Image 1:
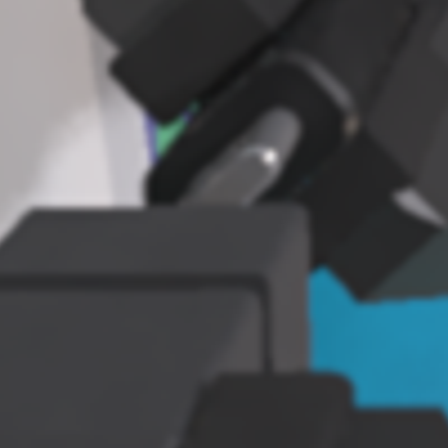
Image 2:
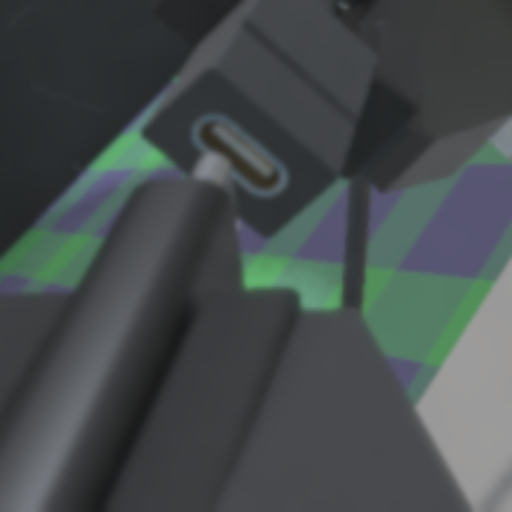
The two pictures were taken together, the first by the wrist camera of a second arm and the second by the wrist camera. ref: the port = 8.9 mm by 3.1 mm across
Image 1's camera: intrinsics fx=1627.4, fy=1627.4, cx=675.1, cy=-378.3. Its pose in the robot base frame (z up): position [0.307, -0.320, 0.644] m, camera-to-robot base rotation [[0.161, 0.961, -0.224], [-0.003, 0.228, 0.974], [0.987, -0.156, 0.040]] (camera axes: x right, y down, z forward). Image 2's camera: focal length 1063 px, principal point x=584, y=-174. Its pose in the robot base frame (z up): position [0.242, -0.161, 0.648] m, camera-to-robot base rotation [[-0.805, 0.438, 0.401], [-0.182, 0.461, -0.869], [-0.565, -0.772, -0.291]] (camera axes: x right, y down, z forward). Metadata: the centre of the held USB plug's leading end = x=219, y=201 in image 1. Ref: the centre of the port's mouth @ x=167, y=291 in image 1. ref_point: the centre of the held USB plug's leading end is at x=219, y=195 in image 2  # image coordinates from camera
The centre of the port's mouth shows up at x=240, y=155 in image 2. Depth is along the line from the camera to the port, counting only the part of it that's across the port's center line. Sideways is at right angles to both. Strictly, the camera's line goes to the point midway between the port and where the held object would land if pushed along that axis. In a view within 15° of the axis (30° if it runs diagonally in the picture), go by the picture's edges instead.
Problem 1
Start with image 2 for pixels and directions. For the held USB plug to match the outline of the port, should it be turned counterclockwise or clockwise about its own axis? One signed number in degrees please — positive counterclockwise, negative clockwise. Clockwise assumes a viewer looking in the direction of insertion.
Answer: 42

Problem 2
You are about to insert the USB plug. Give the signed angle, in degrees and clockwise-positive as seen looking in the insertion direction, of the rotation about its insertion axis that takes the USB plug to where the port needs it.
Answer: -42°

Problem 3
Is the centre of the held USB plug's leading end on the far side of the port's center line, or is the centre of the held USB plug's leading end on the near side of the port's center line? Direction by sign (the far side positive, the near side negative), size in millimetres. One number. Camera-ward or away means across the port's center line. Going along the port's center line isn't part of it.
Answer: -2

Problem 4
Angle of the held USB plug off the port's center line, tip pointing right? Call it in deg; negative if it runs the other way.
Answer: -1

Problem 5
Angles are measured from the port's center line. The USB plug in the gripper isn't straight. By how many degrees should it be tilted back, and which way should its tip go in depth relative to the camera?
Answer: 2°, tip away from the camera

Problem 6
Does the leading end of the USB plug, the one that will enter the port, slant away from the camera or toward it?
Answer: toward

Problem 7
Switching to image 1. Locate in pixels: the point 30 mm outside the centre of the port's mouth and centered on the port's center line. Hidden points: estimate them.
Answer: x=297, y=95

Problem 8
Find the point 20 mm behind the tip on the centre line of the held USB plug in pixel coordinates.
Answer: x=288, y=92

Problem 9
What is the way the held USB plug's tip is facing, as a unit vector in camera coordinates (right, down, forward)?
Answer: [0.03, 0.04, -1.00]

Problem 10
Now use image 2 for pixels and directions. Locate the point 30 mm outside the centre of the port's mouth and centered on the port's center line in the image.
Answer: x=101, y=429

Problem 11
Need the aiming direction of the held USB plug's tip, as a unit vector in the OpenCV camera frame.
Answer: [-0.03, -0.31, 0.95]

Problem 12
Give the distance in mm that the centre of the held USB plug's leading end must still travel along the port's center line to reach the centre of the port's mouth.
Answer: 8 mm

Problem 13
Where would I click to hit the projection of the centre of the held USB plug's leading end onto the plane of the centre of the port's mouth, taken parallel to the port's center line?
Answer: x=247, y=140

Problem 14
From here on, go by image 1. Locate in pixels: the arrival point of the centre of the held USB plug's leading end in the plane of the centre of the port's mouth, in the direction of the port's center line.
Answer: x=177, y=263
